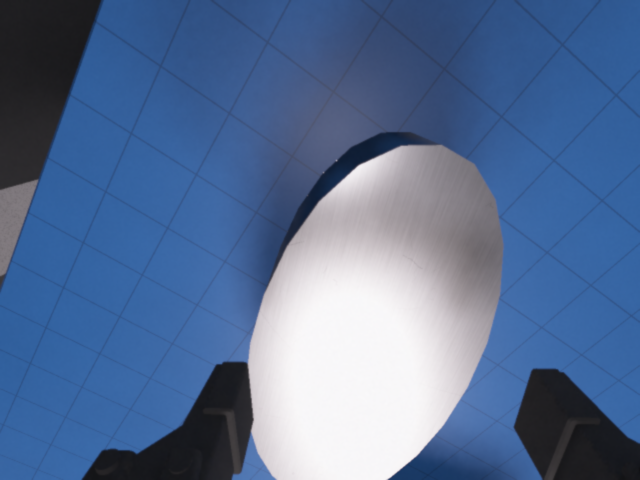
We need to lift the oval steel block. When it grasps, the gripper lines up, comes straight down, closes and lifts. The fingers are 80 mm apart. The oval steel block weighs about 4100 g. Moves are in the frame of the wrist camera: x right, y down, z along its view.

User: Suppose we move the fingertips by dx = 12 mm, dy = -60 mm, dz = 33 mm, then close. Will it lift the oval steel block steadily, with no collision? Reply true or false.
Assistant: false

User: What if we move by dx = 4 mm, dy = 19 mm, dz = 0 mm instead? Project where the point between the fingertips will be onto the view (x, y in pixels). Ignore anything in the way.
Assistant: [399, 459]

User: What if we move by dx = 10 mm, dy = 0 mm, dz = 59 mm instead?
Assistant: [381, 338]

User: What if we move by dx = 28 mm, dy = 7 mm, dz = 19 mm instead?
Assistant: [454, 391]

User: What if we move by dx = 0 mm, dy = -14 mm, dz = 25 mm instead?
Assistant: [372, 327]
